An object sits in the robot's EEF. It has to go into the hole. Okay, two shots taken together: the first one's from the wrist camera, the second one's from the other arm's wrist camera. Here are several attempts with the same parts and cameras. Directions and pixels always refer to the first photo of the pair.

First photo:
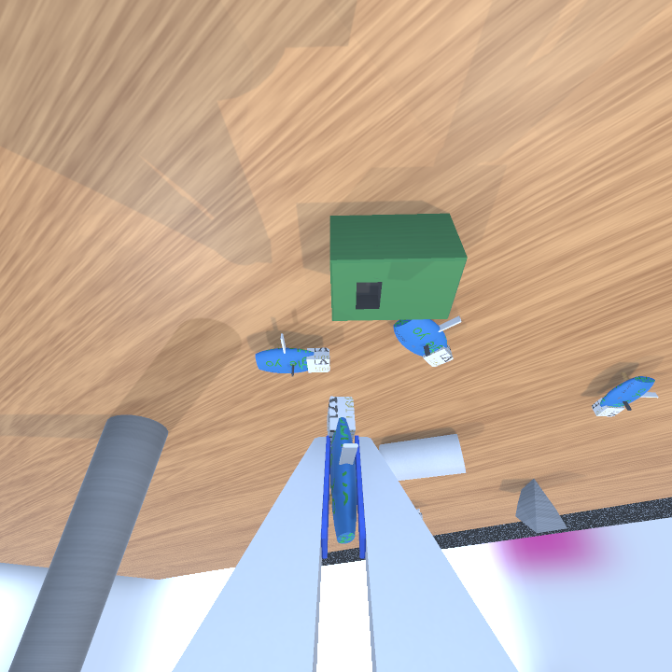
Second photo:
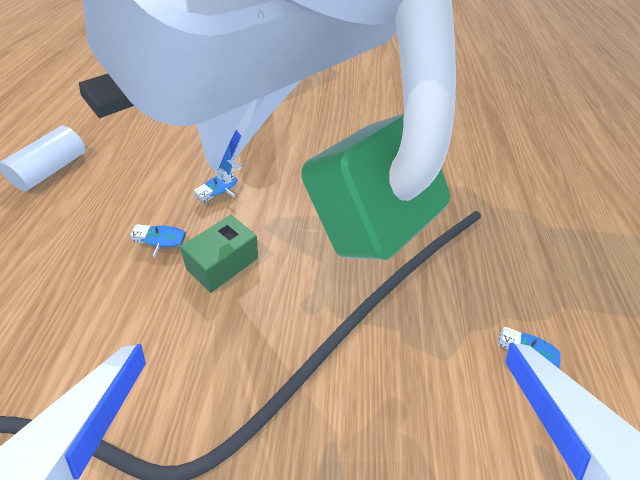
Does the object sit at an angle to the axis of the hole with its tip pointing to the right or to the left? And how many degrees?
Left, 2 deg
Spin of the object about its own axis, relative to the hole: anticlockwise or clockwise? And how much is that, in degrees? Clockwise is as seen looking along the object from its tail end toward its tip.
Clockwise, 5 deg
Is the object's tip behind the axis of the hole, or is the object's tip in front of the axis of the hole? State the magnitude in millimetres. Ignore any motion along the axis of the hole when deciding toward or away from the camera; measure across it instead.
Behind, 9 mm

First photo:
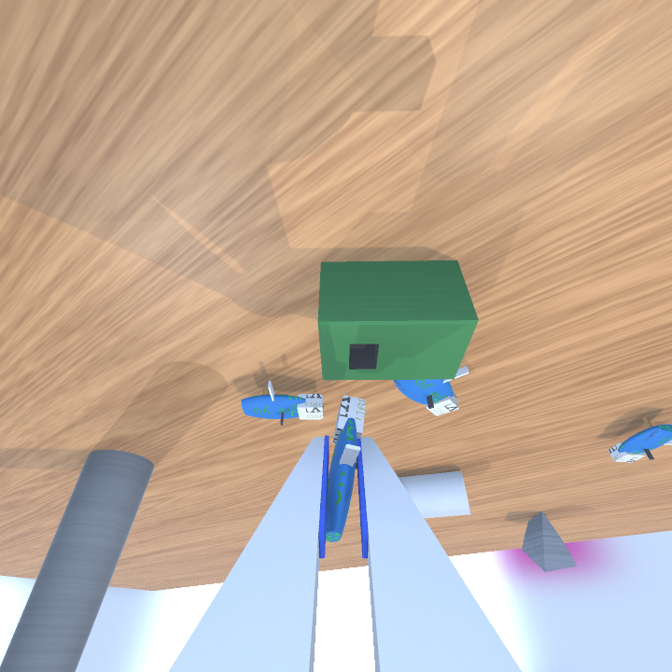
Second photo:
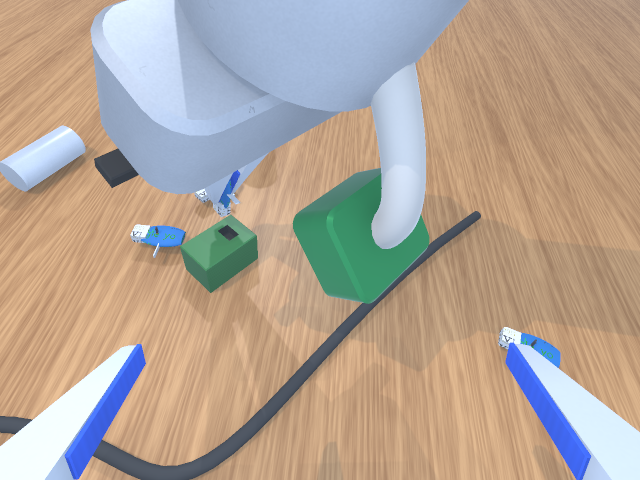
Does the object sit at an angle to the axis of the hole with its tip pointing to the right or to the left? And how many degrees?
Right, 9 deg
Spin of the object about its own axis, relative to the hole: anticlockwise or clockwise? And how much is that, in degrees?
Clockwise, 9 deg
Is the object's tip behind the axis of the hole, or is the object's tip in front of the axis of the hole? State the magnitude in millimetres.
Behind, 8 mm

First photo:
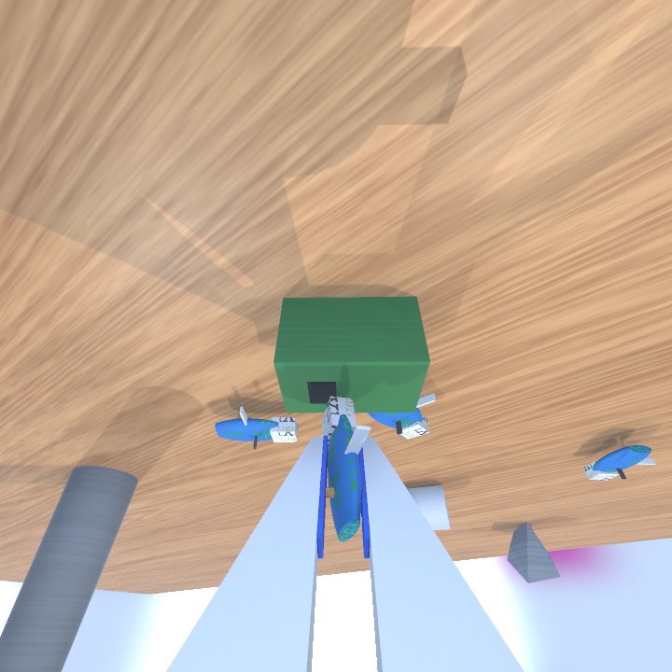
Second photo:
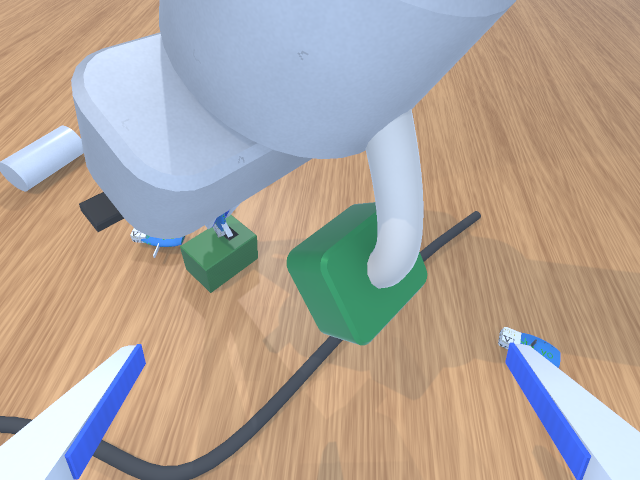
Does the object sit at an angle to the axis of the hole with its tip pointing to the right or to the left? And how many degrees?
Left, 5 deg
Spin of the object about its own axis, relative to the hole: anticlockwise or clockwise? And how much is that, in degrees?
Clockwise, 15 deg
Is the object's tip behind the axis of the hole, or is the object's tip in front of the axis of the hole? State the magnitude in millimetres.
Behind, 3 mm

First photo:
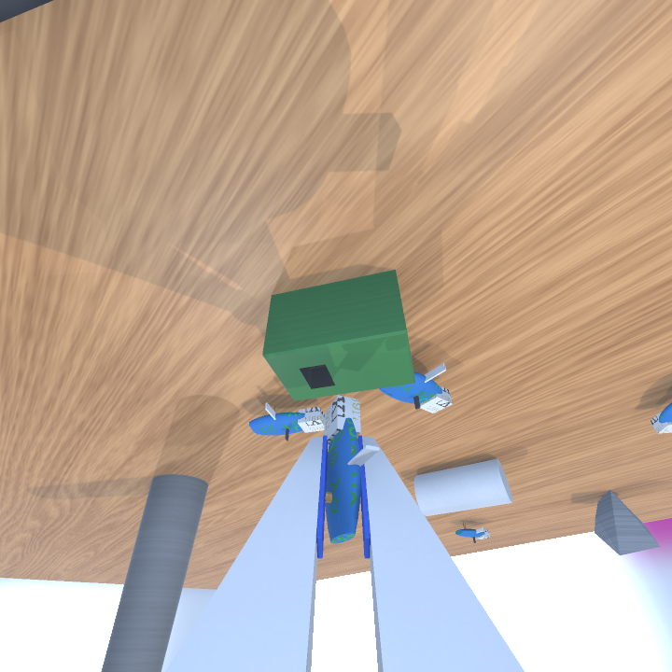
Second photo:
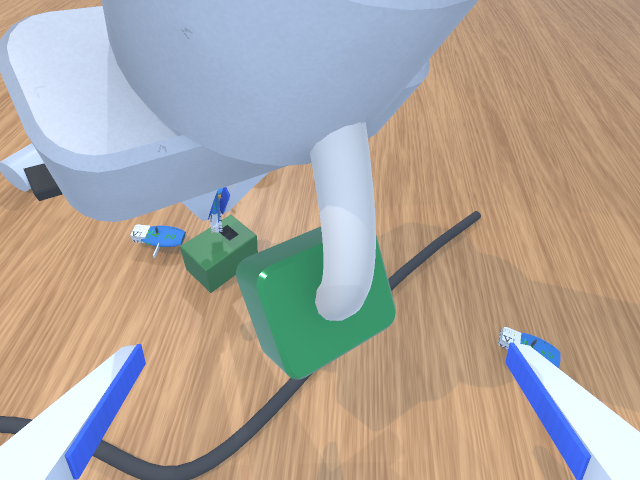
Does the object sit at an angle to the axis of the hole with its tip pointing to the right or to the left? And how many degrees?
Right, 1 deg
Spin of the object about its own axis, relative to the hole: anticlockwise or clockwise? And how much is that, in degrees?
Clockwise, 35 deg
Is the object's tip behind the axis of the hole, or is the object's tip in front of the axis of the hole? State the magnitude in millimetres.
In front, 1 mm

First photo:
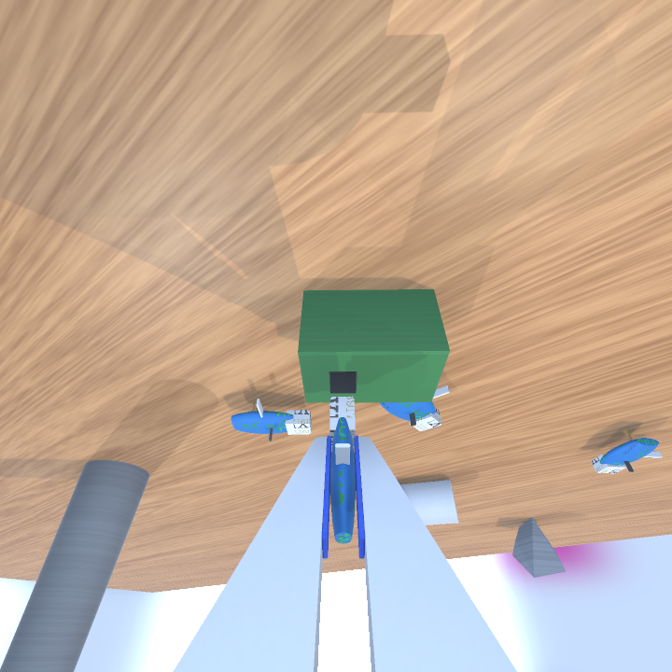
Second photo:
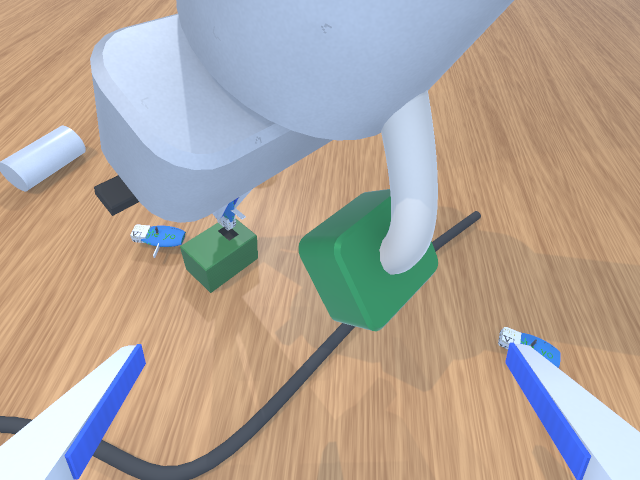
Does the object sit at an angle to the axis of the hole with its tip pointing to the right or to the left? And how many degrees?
0 deg
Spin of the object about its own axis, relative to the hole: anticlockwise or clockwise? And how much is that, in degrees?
0 deg
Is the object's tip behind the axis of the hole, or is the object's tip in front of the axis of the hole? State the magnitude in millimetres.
Behind, 1 mm

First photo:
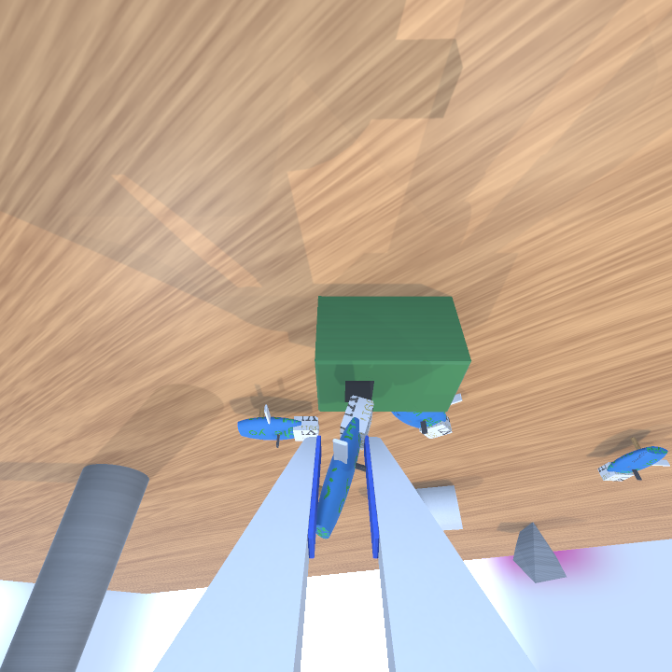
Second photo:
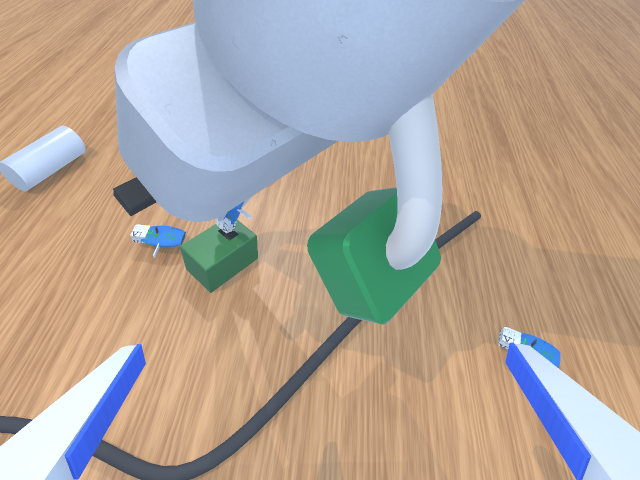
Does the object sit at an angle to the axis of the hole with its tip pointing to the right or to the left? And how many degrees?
Right, 18 deg
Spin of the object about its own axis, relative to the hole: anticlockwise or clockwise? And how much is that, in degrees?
Anticlockwise, 1 deg
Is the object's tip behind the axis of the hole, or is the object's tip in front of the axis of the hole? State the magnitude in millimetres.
Behind, 1 mm
